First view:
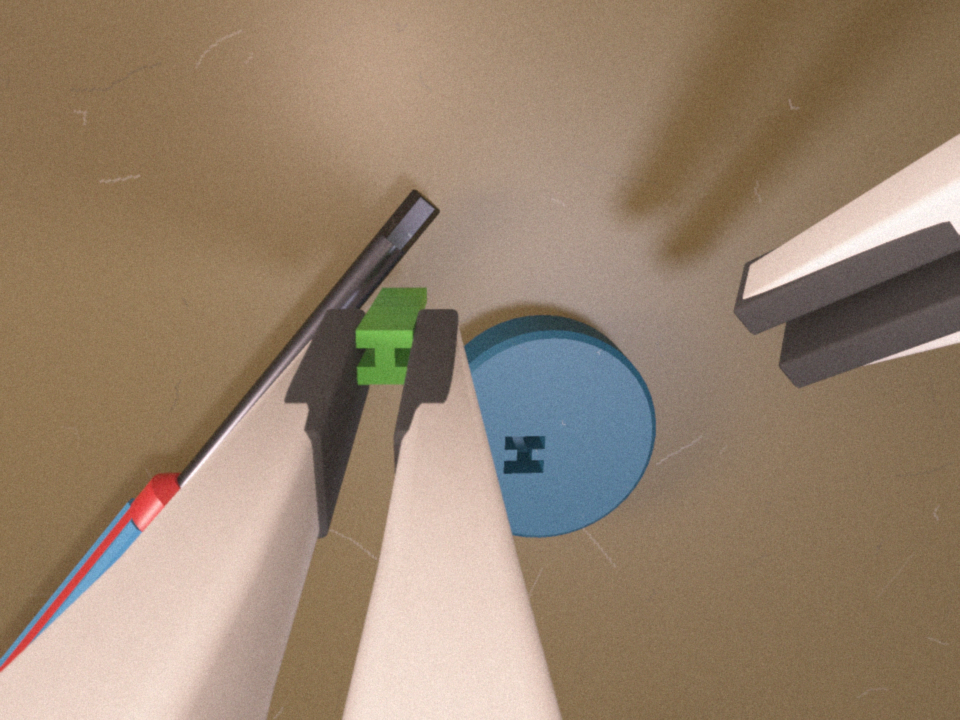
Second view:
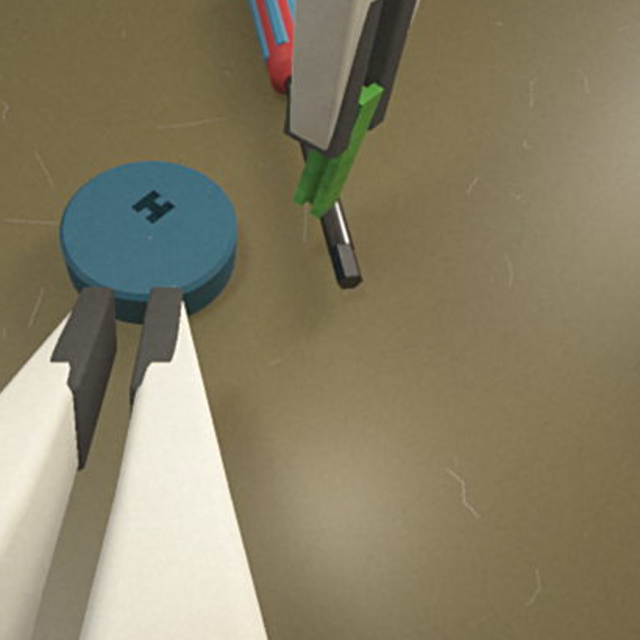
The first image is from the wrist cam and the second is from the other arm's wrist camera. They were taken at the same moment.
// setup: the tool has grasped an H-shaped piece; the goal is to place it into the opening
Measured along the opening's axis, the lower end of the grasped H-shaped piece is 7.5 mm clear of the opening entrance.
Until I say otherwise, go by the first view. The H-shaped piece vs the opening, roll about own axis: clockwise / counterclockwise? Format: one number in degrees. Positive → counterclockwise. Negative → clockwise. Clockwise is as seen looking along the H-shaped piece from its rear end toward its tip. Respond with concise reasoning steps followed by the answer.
Across its tip, its midline runs from (383, 309) to (427, 309)
Matched to the opening, that would run from (383, 308) to (427, 309)
So it's rolled about 2° counterclockwise
So: +2
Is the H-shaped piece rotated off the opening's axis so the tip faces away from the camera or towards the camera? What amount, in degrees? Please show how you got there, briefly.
Tip at (405, 309)
30 mm back along its center line: (387, 352)
If it were straight, that would be at (413, 365)
The difference has a component of 19.7 px towards the camera
At about 6.77 px/mm, that's 19.7 / 6.77 = 2.9 mm
Its rear end leans asin(2.9 / 30) = 6° that way, so its tip points away from the camera
So: 6° away
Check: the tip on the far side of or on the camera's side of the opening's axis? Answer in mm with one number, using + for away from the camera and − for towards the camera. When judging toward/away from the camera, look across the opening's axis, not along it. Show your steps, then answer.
The first view: tip at (405, 309), opening at (524, 454)
The second view: tip at (314, 202), opening at (153, 206)
Let g be the gap along the axis, d the offset away from the first view's camera, and s the offset to the right in the first view
s ≈ -13.0 mm
In the first view it looks -31.0 mm out along the axis: 0.45 g + 0.89 d + 0.07 s = -31.0
In the second view it looks -2.2 mm out along the axis: 0.65 g + 0.41 d - 0.64 s = -2.2
Solving: g = 7.5 mm, d = -37.6 mm
So: -37.6
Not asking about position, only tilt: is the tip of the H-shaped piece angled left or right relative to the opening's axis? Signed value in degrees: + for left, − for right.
-6
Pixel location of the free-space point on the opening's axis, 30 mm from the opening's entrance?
(555, 532)
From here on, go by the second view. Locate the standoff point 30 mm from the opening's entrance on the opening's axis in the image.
(144, 114)
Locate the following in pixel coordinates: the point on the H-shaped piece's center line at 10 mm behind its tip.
(326, 171)
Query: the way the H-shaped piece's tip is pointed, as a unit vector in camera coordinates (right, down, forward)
[-0.13, 0.54, 0.83]
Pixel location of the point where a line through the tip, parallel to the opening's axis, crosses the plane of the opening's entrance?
(310, 222)
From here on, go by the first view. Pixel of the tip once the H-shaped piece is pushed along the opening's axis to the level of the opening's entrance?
(403, 298)
